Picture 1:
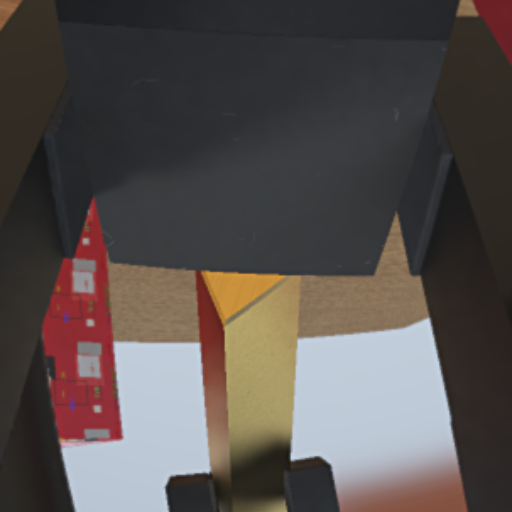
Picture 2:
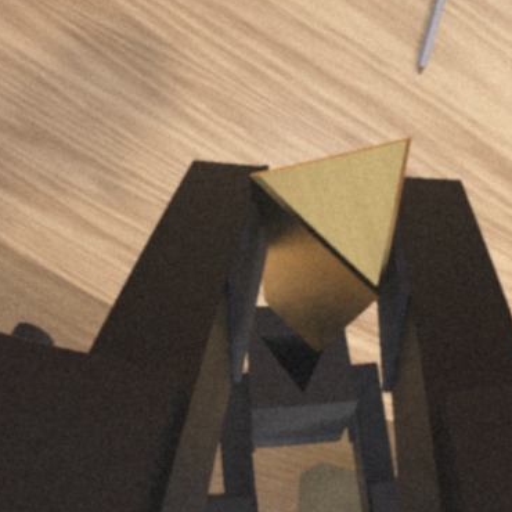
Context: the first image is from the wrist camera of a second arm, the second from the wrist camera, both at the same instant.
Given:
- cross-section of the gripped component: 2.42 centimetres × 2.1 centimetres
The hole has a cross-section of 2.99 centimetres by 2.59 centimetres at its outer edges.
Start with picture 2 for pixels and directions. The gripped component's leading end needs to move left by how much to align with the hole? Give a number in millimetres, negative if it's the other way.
1
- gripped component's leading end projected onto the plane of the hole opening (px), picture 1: (244, 172)
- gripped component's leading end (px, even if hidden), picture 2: (305, 312)
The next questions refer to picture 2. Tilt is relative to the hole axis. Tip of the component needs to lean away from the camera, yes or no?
No
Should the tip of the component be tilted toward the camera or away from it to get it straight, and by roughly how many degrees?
Toward the camera, 20°
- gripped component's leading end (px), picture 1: (239, 280)
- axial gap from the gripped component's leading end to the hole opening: 40 mm
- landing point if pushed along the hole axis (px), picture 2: (299, 358)
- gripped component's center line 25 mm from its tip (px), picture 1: (241, 355)
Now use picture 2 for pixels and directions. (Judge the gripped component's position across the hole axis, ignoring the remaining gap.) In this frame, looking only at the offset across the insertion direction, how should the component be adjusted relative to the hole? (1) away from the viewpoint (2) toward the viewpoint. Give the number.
1
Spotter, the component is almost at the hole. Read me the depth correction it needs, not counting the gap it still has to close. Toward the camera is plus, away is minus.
-2 mm
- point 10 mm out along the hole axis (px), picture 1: (245, 194)
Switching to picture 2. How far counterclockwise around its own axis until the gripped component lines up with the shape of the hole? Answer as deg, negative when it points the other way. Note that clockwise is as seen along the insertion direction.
-10
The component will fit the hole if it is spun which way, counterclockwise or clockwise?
clockwise
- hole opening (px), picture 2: (298, 353)
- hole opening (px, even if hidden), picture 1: (247, 161)
